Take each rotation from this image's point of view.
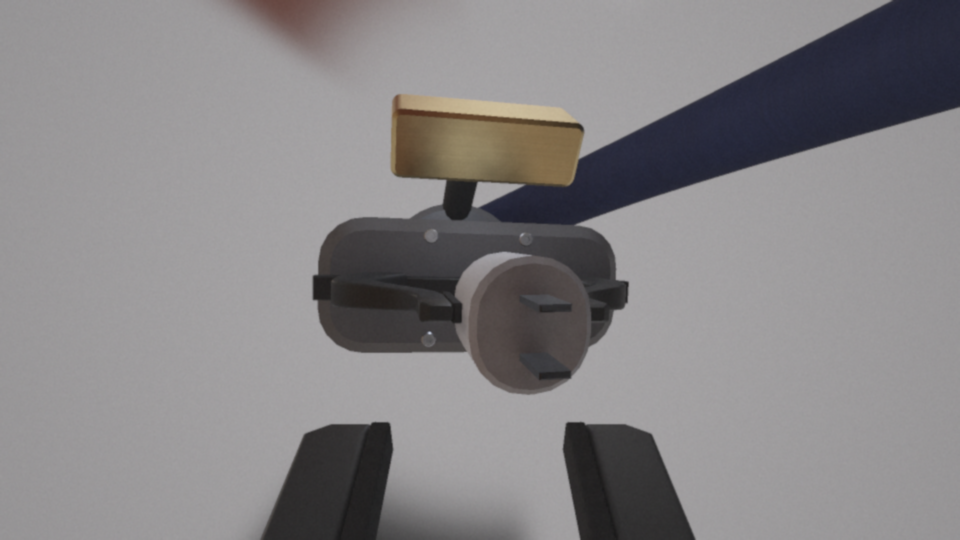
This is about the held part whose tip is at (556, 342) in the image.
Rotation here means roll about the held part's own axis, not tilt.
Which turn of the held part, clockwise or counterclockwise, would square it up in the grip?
Clockwise
